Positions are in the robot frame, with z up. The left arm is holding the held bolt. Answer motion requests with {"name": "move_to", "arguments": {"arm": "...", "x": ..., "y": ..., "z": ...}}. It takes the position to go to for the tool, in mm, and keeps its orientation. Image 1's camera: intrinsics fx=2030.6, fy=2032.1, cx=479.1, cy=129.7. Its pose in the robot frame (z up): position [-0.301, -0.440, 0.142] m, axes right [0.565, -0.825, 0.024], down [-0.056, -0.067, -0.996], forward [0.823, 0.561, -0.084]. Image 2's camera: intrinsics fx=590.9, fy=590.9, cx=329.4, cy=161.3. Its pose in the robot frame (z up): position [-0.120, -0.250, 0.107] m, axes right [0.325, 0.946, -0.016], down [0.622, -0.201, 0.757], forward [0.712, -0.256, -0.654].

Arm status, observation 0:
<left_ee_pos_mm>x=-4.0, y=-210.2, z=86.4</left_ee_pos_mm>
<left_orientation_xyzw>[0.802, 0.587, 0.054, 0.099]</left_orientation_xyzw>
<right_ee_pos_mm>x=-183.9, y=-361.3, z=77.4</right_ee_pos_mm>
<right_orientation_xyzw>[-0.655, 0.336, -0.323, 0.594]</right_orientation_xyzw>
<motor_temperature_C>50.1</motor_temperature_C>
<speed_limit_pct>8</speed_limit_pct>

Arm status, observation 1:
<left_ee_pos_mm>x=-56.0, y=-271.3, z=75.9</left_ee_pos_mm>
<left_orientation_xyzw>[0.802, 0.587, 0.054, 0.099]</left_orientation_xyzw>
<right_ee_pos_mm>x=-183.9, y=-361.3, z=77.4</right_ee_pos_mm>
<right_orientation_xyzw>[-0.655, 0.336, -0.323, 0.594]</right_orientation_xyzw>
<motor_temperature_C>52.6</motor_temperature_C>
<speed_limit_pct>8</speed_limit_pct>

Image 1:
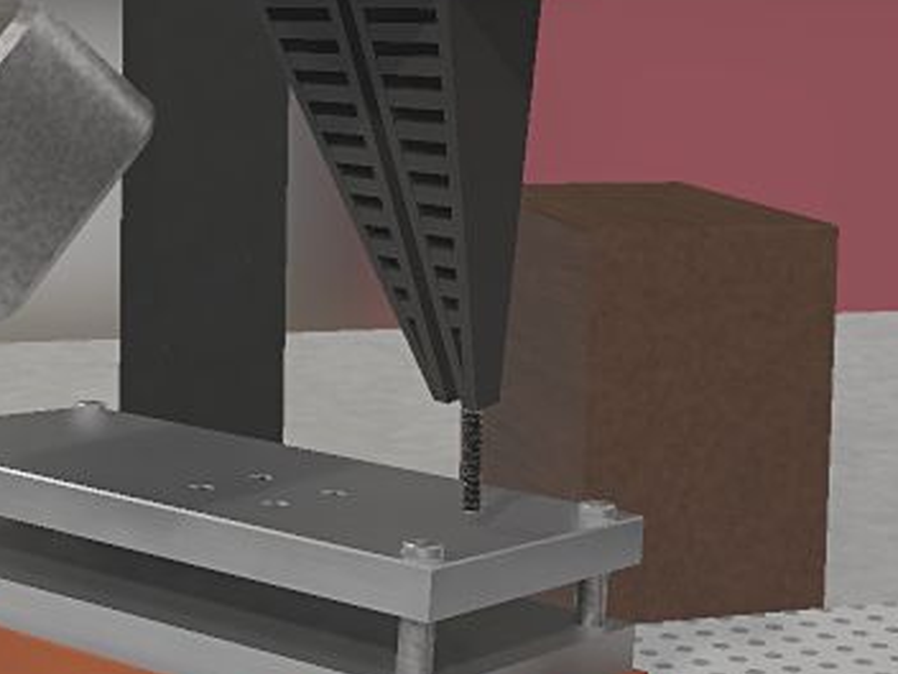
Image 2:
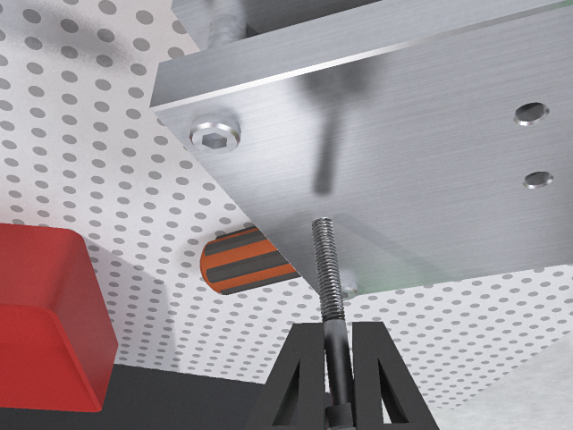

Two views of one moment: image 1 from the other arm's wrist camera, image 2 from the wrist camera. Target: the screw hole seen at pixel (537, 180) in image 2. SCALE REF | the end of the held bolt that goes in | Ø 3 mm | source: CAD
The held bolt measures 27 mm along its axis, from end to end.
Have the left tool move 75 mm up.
{"name": "move_to", "arguments": {"arm": "left", "x": -56.0, "y": -271.3, "z": 150.9}}

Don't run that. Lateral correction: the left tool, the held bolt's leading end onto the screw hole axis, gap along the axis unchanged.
{"name": "move_to", "arguments": {"arm": "left", "x": -52.2, "y": -242.3, "z": 75.5}}

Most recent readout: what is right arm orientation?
[-0.655, 0.336, -0.323, 0.594]
